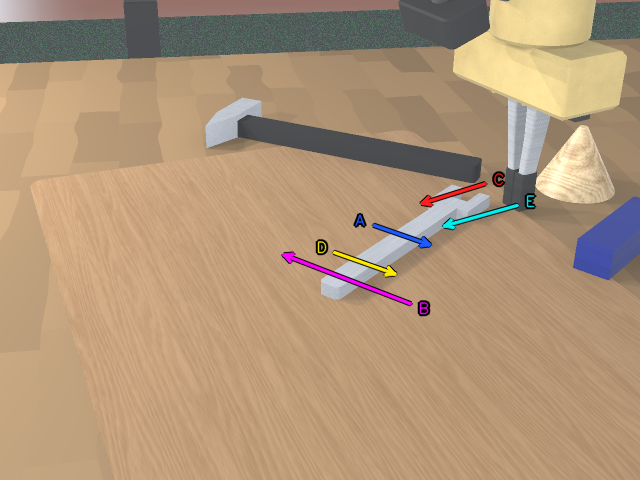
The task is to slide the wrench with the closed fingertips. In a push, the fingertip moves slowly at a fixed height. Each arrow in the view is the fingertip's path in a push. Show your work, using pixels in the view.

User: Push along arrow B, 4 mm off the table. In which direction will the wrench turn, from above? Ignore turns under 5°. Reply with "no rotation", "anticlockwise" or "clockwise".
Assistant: Center of mass: (412, 234)
Path: (410, 303) to (284, 255)
Looking along the push, its line passes 86 mm left of the center of mass.
Pushing on the left turns it clockwise.
Answer: clockwise
